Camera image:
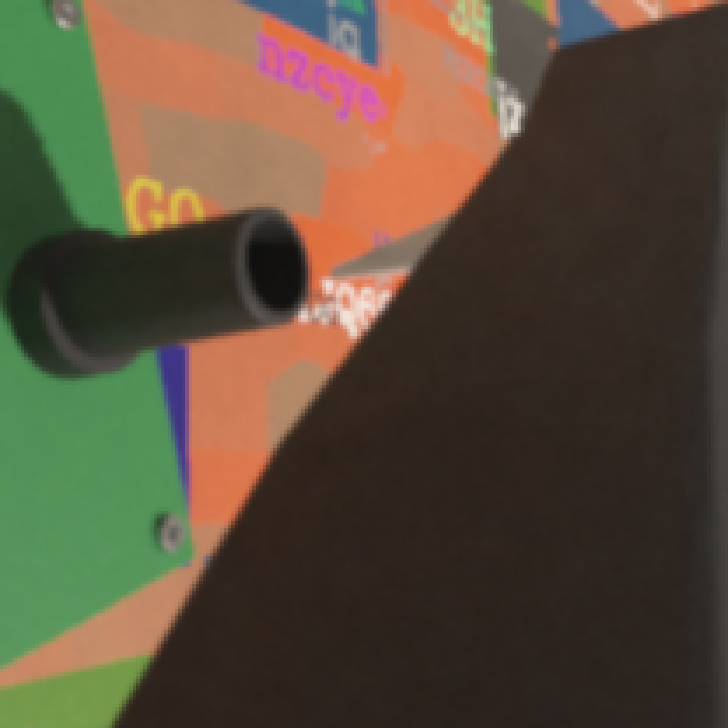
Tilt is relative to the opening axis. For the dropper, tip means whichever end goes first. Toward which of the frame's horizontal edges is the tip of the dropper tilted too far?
Toward the bottom edge
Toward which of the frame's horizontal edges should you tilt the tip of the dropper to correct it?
Toward the top edge
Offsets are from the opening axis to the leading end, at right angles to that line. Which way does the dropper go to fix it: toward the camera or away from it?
Away from the camera, 4.1 mm.
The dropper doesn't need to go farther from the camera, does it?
Yes, it does.
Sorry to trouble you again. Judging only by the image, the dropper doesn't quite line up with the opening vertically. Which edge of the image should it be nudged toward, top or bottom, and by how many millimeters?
Top, 2.5 mm
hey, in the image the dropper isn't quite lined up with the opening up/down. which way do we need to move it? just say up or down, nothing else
up
